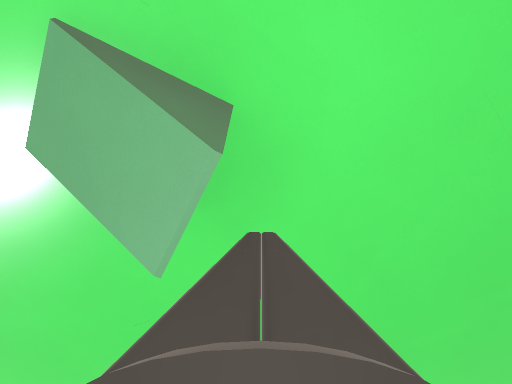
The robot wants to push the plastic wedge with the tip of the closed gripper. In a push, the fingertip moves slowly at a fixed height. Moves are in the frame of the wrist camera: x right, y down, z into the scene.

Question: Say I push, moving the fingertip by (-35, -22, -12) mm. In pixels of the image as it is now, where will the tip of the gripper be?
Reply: (125, 156)

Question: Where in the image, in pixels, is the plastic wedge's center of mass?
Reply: (140, 151)

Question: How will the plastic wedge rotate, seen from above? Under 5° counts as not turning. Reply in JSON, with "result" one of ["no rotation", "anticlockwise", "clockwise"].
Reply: {"result": "anticlockwise"}

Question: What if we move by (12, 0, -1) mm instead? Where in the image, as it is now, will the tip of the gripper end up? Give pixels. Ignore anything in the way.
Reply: (304, 237)

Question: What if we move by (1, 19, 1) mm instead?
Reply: (264, 301)

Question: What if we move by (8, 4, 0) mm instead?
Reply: (289, 250)

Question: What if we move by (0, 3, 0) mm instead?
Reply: (261, 247)
